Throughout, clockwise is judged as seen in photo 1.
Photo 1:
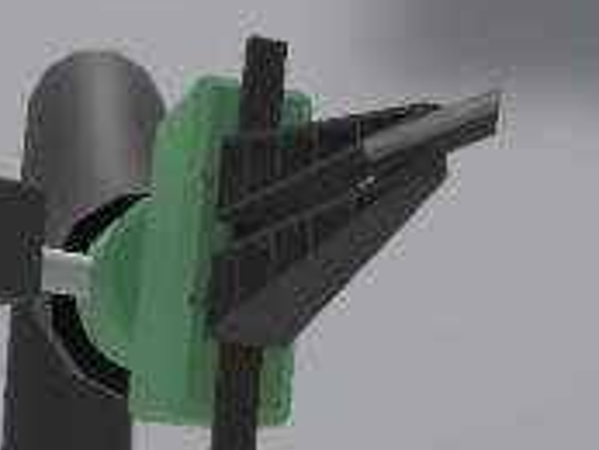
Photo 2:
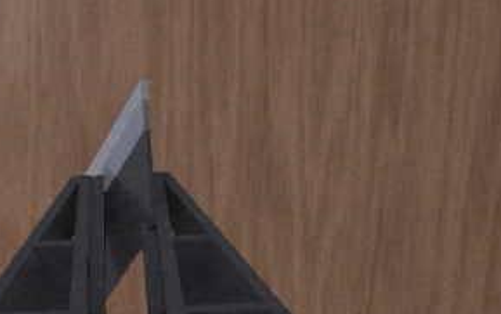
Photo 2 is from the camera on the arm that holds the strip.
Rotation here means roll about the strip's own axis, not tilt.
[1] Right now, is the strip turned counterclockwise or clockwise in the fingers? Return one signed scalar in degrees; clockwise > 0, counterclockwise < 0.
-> -24.9
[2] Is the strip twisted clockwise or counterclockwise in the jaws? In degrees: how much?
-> Counterclockwise, 24.9°
